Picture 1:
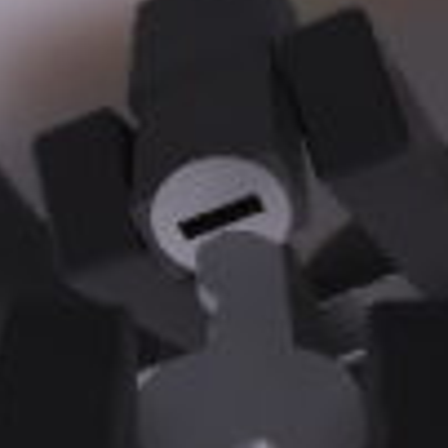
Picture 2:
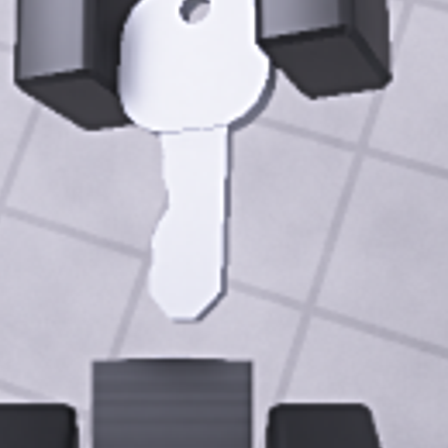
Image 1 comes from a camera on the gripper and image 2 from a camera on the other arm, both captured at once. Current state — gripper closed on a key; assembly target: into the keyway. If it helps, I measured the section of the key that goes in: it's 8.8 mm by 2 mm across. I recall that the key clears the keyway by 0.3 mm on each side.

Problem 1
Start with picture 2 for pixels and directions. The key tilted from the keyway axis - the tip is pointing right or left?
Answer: Left
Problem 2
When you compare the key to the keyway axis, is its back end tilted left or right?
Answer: Right
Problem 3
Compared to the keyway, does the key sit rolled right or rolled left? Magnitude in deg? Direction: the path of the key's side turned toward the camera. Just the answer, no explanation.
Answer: 24° left
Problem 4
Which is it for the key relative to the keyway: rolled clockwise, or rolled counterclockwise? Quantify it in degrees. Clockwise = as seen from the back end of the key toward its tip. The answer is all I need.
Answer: 24° clockwise
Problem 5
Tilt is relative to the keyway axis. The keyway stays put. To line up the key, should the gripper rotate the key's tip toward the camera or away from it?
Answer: Rotate the tip 3° away from the camera.
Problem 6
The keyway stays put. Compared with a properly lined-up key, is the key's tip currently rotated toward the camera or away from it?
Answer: The tip is rotated 3° toward the camera.
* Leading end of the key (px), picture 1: (235, 239)
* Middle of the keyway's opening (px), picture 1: (221, 216)
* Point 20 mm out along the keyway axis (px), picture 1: (223, 334)
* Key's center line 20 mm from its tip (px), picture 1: (244, 350)
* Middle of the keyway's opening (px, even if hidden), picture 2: (172, 363)
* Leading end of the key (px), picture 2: (185, 320)
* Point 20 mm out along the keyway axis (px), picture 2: (172, 185)
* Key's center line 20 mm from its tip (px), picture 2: (193, 148)
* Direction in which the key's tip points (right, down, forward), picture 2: [-0.05, 0.96, -0.26]
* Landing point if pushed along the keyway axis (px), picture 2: (185, 362)
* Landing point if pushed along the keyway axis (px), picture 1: (235, 214)
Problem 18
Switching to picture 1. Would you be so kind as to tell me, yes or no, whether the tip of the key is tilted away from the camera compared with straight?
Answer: Yes
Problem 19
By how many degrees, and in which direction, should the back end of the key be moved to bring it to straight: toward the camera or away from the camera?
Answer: 4°, away from the camera
